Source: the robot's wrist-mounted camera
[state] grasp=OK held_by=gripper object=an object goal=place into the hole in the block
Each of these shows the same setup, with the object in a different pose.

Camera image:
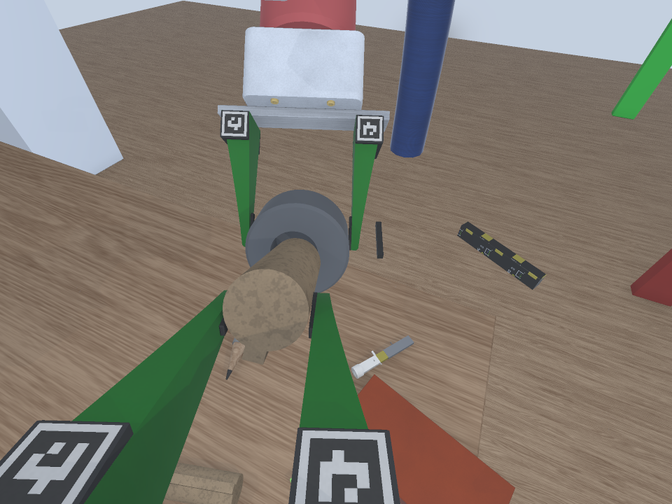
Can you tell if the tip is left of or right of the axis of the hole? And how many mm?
right, 2.3 mm
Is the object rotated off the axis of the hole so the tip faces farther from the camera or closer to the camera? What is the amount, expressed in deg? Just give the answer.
farther, 16°
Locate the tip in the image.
[295, 262]
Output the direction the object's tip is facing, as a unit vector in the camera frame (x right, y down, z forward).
[0.00, -0.16, 0.99]
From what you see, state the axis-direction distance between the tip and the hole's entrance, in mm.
11.1 mm

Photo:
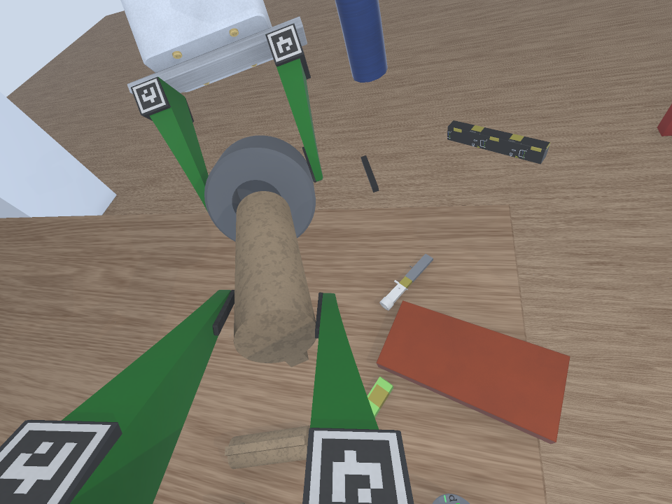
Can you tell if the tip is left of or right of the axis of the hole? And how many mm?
right, 4.4 mm
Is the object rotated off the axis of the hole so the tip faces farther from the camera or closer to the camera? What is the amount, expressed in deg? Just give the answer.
closer, 4°
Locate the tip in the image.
[264, 215]
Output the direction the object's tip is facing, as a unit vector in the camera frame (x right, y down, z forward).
[-0.22, -0.61, 0.76]
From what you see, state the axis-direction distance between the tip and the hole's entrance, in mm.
18.1 mm

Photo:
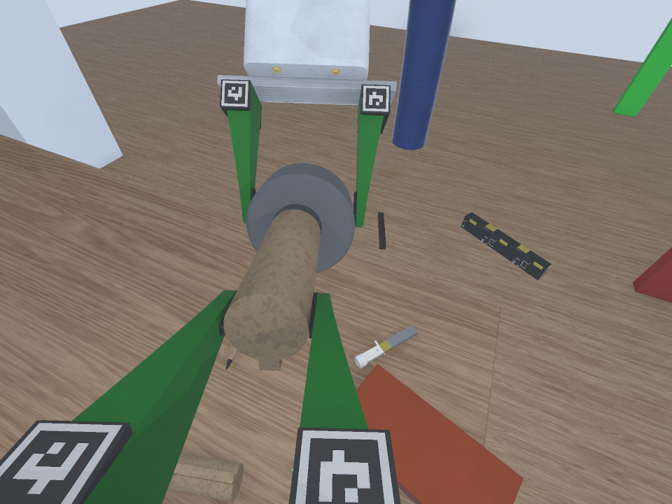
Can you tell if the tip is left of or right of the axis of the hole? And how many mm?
0.0 mm
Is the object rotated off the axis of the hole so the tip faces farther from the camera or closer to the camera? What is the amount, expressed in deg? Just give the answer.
0°
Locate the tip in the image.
[295, 233]
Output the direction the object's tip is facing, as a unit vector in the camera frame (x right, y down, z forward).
[0.01, -0.44, 0.90]
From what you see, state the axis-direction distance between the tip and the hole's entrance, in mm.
8.4 mm
